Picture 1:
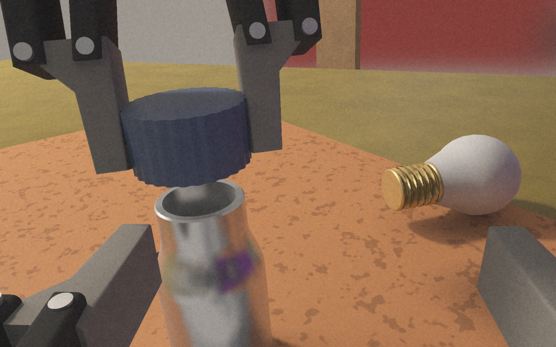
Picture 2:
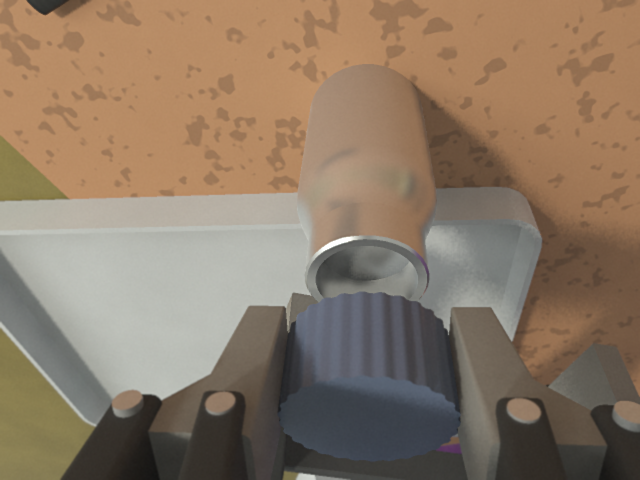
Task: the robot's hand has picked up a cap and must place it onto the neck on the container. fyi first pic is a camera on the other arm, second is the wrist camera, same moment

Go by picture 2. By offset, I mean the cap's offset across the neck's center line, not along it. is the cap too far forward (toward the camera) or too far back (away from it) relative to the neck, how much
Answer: too far back, 3.9 mm
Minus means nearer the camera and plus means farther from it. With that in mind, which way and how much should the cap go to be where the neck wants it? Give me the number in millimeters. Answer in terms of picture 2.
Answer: -3.9 mm
